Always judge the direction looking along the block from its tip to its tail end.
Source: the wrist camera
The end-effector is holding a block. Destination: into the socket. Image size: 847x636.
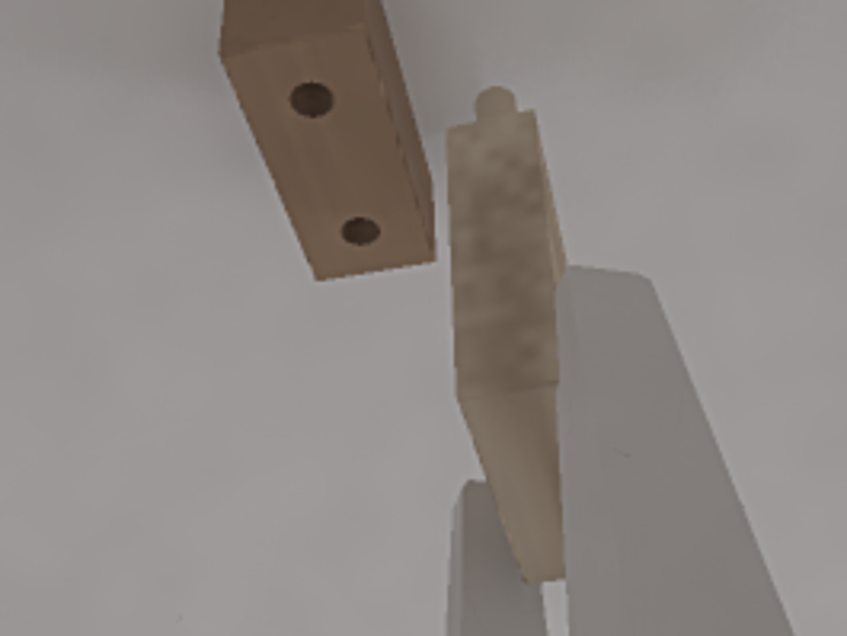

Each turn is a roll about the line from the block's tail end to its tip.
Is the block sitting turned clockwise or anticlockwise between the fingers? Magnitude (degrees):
26 degrees clockwise

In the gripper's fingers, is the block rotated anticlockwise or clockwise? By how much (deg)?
26 degrees clockwise
